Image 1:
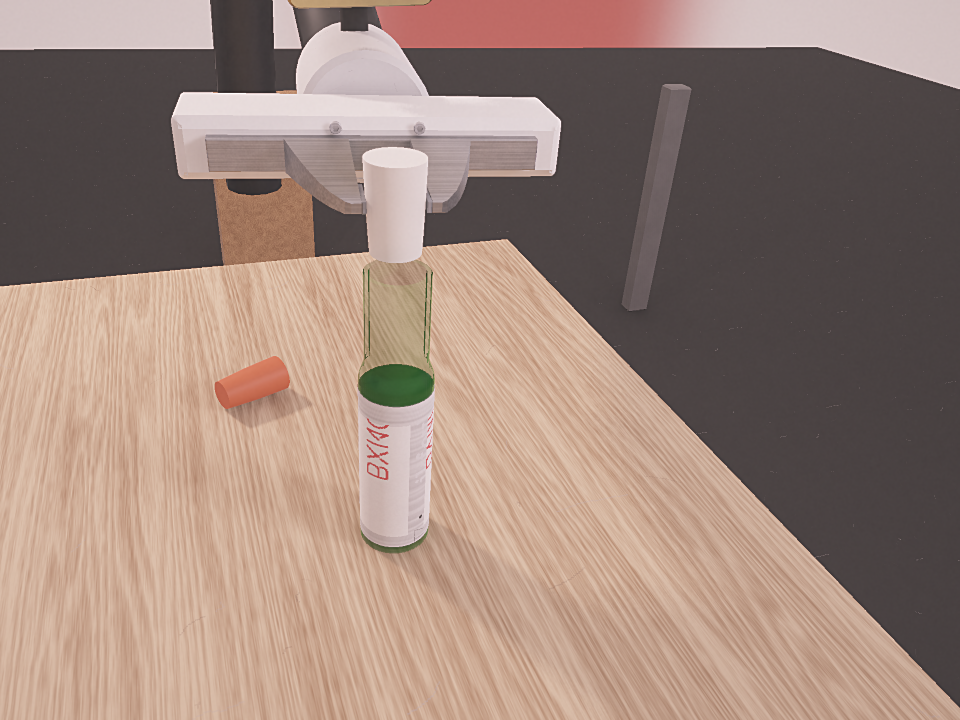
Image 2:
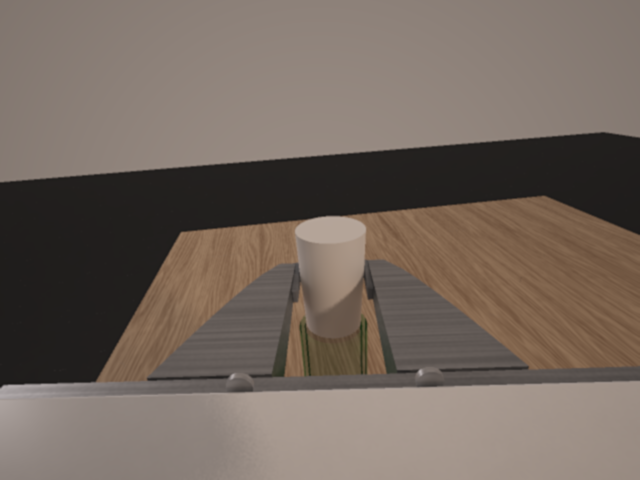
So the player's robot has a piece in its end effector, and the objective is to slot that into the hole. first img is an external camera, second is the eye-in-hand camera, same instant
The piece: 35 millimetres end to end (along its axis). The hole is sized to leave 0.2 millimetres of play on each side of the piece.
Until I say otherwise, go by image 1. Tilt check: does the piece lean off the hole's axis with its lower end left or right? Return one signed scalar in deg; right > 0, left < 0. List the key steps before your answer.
Lower end at (395, 251)
30 mm back along its center line: (395, 172)
If it were straight, that would be at (396, 172)
The difference has a component of 1.0 px left
At about 2.92 px/mm, that's 1.0 / 2.92 = 0.3 mm
Its top leans asin(0.3 / 30) = 1° that way, so its lower end points right
Answer: 1
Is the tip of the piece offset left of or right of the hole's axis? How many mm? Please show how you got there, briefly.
Lower end at (395, 251), hole at (397, 271)
Gap along the axis ≈ 5.6 mm
Pushed straight in, it lands at (395, 265)
Its miss has a component of 2.6 px left
Scale that way ≈ 2.75 px/mm
Offset = 2.6 / 2.75 = 0.9 mm
Answer: left, 0.9 mm
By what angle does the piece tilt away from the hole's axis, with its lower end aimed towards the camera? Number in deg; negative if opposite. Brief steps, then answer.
Lower end at (395, 251)
30 mm back along its center line: (395, 172)
If it were straight, that would be at (396, 172)
The difference has a component of 0.1 px towards the camera
At about 0.97 px/mm, that's 0.1 / 0.97 = 0.1 mm
Its top leans asin(0.1 / 30) = 0° that way
Answer: 0
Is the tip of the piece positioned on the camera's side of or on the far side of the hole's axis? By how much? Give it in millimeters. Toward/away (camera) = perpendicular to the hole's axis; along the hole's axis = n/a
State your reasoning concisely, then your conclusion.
Image 1: lower end at (395, 251), hole at (397, 271)
Image 2: lower end at (333, 320), hole at (333, 324)
Let g be the gap along the axis, d the offset away from image 1's camera, and s the offset to the right in image 1
s ≈ -0.9 mm
In image 1 it looks 7.3 mm out along the axis: 0.9 g + 0.44 d = 7.3
In image 2 it looks 1.2 mm out along the axis: 0.8 g - 0.6 d + 0.09 s = 1.2
Solving: g = 5.5 mm, d = 5.3 mm
Answer: far side, 5.3 mm
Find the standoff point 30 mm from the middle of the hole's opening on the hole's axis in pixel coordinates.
(399, 193)
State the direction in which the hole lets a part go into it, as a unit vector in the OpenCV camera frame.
[-0.07, 0.85, 0.53]
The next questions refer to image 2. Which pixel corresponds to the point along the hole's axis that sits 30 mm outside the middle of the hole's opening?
(329, 252)
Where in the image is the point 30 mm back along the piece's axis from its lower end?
(330, 243)
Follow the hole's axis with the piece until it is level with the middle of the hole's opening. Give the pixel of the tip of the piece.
(334, 333)
